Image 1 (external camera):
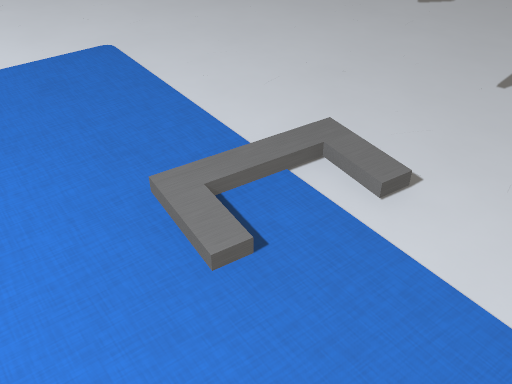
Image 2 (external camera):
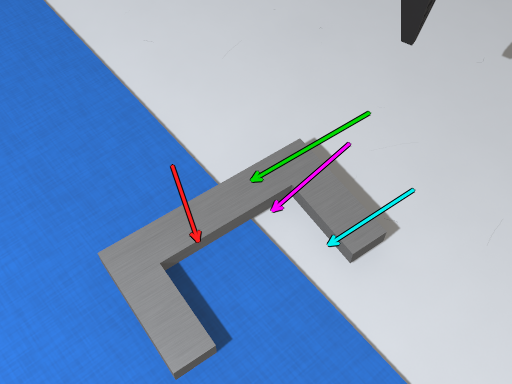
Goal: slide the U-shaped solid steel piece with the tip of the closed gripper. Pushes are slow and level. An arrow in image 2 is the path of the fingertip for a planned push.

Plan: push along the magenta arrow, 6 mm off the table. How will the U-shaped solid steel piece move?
It slides along with almost no turn.
